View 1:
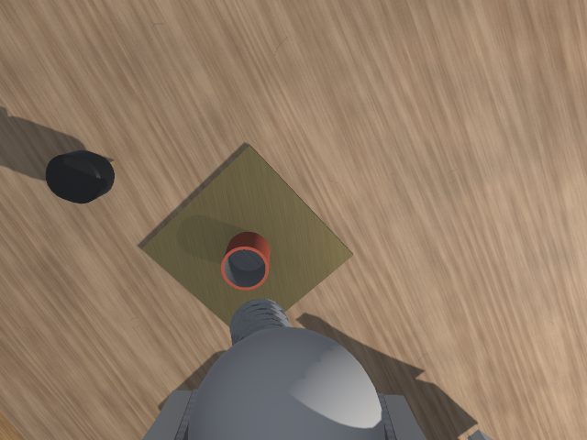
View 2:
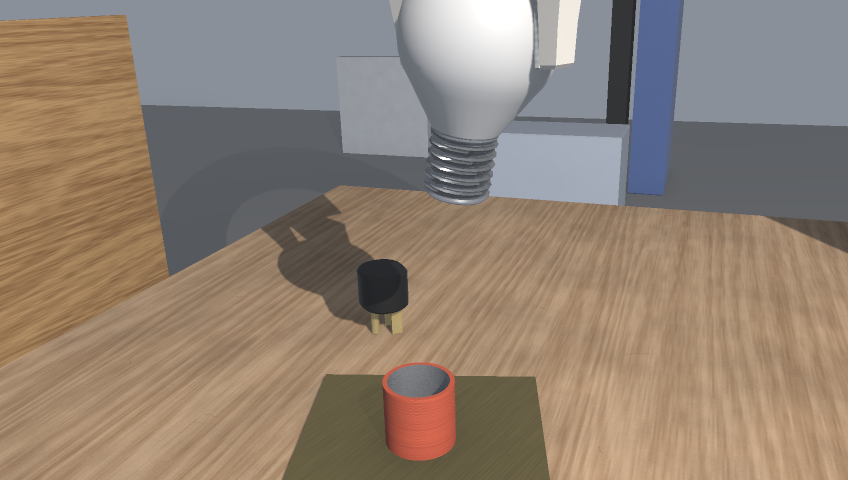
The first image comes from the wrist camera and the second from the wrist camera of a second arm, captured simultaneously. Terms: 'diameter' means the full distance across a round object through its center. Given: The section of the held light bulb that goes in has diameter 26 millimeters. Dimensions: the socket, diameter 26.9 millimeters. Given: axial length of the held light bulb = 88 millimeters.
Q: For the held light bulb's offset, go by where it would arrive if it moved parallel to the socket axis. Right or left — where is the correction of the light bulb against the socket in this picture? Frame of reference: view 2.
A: Left

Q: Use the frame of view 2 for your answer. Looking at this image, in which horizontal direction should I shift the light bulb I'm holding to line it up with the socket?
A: To the left.

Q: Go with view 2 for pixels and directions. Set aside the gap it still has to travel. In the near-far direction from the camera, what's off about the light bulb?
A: It's too near the camera.

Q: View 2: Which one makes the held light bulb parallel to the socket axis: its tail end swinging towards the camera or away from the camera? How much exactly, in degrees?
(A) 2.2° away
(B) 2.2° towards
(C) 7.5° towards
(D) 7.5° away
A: D
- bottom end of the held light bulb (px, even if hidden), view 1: (258, 323)
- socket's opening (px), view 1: (245, 268)
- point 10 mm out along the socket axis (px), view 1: (243, 275)
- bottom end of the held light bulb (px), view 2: (456, 192)
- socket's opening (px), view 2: (418, 380)
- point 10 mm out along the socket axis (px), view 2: (417, 359)
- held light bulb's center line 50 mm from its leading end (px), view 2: (475, 62)
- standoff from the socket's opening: 83.2 mm
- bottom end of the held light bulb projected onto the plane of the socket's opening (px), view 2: (459, 382)
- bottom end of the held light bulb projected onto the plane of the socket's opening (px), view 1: (265, 252)
